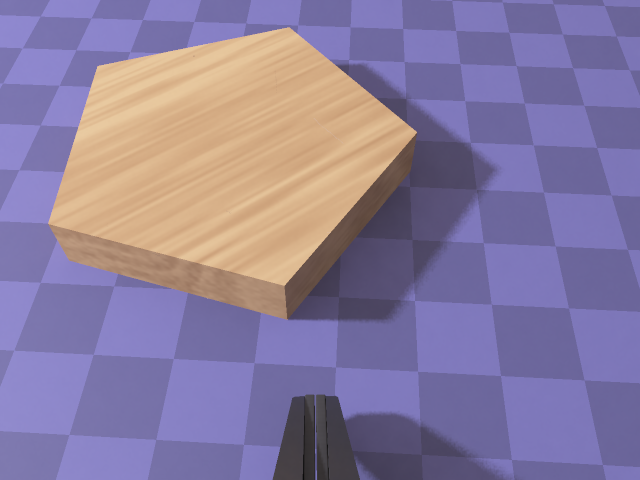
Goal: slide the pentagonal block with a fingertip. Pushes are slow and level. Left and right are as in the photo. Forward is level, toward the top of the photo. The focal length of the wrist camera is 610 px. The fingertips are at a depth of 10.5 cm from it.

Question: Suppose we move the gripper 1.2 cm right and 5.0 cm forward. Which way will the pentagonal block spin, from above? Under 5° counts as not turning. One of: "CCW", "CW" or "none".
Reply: CCW

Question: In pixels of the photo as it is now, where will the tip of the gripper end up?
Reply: (370, 188)

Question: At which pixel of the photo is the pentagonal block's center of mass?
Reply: (232, 154)

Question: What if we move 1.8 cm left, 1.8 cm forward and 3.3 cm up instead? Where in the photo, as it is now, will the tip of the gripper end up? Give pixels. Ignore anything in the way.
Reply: (193, 202)

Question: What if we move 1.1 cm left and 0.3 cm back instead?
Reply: (247, 425)
